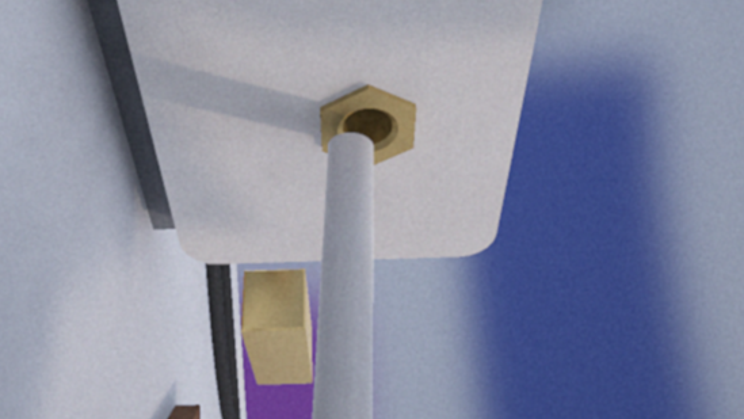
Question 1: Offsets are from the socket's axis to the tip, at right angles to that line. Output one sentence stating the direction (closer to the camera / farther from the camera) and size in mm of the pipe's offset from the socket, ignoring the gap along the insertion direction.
The pipe is 0.9 mm farther from the camera.
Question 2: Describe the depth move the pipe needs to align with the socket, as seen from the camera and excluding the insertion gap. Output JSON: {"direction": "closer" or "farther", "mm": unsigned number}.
{"direction": "closer", "mm": 0.9}
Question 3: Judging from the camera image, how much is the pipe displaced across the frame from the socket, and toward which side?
4.3 mm toward the left
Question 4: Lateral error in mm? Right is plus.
-4.3 mm
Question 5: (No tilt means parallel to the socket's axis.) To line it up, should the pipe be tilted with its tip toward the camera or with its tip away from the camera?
Tilt it 7° with its tip away from the camera.
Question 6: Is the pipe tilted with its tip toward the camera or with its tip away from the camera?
It's tilted 7° with its tip toward the camera.
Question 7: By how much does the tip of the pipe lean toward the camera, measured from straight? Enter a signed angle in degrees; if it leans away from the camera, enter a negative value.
7°
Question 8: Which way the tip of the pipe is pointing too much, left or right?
It points too much to the right.
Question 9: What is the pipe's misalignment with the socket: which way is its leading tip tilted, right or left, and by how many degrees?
Right, 5 degrees
